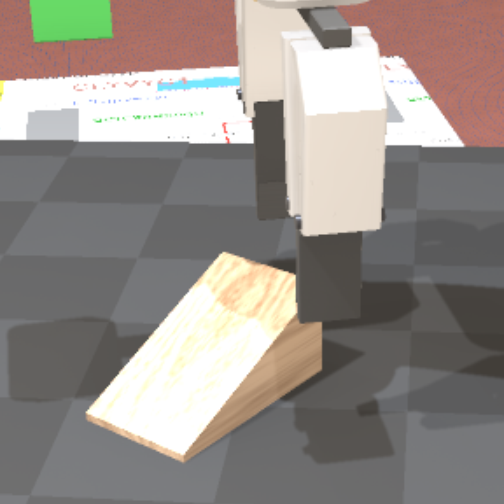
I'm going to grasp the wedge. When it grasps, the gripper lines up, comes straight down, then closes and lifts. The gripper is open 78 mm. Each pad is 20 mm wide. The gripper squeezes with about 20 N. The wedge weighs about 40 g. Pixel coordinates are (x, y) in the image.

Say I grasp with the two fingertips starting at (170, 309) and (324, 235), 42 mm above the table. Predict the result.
The fingers miss it, and close on air.
